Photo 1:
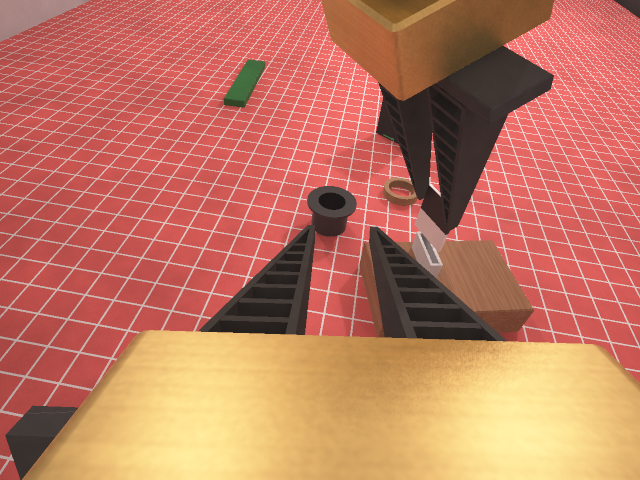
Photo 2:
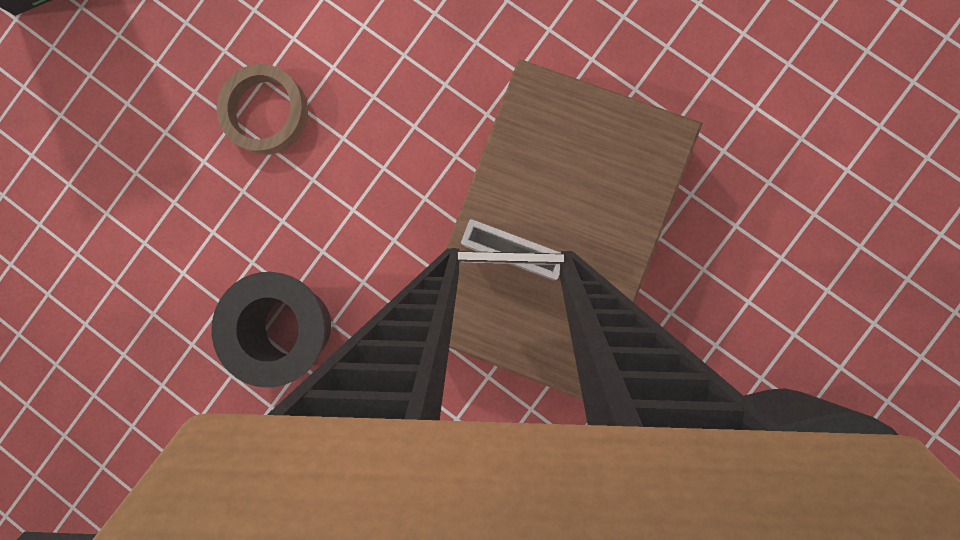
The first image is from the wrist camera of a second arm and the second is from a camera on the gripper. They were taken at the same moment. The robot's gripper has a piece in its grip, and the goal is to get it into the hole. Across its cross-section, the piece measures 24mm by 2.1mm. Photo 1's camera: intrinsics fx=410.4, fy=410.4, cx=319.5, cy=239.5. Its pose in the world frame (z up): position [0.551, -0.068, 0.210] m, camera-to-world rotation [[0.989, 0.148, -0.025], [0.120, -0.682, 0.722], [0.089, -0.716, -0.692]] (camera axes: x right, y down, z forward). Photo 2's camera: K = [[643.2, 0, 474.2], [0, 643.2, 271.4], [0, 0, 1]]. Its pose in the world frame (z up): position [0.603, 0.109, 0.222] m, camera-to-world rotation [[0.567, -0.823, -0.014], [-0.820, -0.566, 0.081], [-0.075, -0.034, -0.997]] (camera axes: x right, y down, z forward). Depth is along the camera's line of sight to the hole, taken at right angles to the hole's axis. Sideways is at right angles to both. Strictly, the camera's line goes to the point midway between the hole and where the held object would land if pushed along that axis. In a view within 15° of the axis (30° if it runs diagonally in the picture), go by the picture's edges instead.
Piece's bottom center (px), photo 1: [427, 237]
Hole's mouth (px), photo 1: [429, 247]
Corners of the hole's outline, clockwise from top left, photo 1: [420, 233], [426, 233], [439, 263], [432, 263]
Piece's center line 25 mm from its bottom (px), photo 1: [439, 207]
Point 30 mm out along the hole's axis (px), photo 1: [443, 210]
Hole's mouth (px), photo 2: [513, 249]
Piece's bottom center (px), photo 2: [507, 259]
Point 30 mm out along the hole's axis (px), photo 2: [511, 240]
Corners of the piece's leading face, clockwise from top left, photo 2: [463, 254], [551, 256], [551, 264], [463, 262]
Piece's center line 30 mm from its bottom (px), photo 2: [510, 257]
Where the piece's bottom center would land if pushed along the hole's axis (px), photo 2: [508, 261]
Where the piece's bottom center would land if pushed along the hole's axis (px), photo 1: [423, 247]

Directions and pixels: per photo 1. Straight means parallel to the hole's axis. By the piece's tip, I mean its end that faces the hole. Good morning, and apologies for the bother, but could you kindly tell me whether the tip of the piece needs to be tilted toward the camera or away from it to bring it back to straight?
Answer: Toward

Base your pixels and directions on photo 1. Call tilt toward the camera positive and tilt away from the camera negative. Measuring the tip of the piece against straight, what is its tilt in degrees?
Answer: -3°

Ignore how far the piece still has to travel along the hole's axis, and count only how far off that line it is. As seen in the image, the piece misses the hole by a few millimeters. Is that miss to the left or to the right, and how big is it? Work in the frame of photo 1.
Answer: To the left, 3.3 mm

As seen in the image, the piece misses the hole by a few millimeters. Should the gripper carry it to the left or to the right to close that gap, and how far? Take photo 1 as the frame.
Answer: To the right, 3.3 mm

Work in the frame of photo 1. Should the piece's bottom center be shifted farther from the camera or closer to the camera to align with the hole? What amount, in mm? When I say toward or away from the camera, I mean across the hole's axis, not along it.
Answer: Farther, 1.9 mm

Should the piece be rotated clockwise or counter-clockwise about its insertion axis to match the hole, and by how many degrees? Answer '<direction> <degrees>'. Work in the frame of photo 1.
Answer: clockwise 19

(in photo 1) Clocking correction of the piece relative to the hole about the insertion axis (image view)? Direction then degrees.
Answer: CW 19 deg

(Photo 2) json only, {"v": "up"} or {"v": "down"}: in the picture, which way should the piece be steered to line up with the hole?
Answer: {"v": "up"}

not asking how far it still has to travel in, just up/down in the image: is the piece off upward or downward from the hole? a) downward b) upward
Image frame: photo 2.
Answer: a
